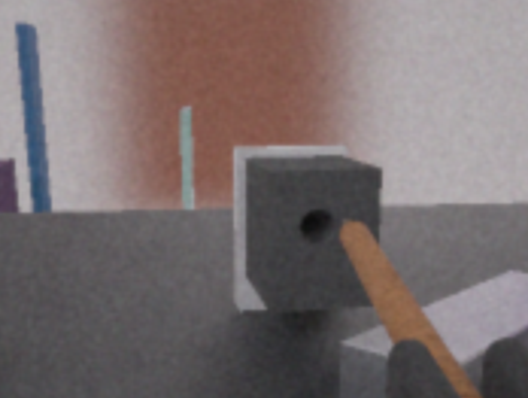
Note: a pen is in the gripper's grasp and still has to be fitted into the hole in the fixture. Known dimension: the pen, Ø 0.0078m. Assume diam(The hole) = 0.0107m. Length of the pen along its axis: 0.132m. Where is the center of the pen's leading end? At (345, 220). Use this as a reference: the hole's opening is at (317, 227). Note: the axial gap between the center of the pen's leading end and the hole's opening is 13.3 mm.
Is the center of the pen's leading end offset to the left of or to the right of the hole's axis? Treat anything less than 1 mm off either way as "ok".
Right
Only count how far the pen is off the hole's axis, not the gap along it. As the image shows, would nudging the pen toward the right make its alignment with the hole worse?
Yes
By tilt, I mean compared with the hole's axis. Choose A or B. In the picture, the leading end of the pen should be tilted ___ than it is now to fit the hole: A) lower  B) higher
A
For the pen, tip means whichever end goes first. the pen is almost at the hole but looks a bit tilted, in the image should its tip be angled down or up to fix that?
its tip should be angled down.
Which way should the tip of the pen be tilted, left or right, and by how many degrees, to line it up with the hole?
Left, 9 degrees
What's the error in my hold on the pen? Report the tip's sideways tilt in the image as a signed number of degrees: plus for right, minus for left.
9°
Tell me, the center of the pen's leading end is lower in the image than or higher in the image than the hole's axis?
Higher
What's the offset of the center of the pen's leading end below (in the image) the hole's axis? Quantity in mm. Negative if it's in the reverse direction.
-4.3
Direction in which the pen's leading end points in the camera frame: [-0.01, -0.33, 0.94]
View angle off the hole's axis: 18 degrees
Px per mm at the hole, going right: 3.1
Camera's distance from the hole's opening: 22.7 cm
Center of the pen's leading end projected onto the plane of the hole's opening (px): (333, 212)
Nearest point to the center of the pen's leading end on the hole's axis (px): (328, 235)
